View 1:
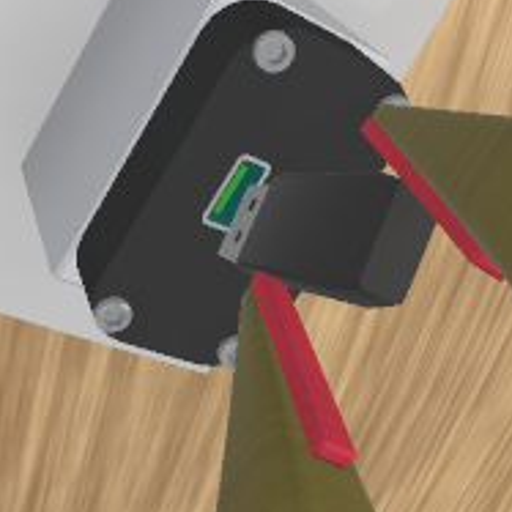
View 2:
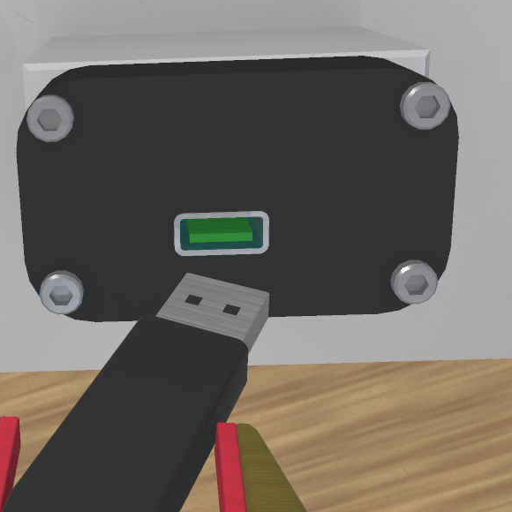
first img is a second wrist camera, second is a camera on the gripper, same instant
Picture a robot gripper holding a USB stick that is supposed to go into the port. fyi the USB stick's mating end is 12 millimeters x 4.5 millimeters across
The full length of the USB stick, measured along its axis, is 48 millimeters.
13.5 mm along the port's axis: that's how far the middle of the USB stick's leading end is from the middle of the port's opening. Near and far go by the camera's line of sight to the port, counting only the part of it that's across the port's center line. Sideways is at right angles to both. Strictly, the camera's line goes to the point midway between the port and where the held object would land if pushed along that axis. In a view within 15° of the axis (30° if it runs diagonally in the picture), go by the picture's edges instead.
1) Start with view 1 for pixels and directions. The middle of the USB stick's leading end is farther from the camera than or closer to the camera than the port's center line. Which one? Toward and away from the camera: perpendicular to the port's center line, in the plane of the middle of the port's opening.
closer
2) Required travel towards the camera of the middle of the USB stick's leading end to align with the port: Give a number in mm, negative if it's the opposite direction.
-4
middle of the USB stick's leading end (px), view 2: [227, 294]
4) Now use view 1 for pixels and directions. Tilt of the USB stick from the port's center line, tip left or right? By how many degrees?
left, 16.0°
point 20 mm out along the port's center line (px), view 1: [279, 258]
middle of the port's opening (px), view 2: [221, 233]
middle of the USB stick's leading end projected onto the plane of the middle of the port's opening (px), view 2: [218, 259]
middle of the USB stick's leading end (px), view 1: [244, 225]
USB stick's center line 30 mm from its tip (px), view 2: [131, 446]
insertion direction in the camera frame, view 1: [-0.17, -0.45, 0.88]
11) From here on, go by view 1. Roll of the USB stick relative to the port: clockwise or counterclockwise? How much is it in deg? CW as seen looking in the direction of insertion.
clockwise, 3.4°
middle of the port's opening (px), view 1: [236, 193]
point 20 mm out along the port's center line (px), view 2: [235, 283]
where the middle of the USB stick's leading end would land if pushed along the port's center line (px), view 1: [217, 183]
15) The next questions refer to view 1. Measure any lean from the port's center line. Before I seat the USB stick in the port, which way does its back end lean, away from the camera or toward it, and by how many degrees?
Toward the camera, by 24.4 degrees.
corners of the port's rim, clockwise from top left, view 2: [179, 219], [263, 216], [262, 248], [180, 250]
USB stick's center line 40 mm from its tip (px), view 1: [366, 239]
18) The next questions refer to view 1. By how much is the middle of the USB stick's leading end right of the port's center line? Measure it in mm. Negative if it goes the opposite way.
-2
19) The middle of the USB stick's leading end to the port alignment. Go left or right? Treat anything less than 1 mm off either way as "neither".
right
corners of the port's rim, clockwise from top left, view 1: [243, 158], [266, 168], [229, 228], [205, 219]
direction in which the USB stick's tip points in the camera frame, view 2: [0.44, -0.46, 0.77]
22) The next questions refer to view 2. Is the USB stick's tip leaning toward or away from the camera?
It's leaning toward the camera.
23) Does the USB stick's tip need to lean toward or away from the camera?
It needs to lean away from the camera.
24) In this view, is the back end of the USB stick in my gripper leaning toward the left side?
Yes
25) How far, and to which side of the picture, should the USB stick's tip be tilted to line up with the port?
28.2° to the left
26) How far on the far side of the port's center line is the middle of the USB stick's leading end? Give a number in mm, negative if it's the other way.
+4
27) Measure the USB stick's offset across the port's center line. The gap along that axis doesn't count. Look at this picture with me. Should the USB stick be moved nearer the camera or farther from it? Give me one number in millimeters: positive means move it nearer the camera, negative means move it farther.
+4 mm
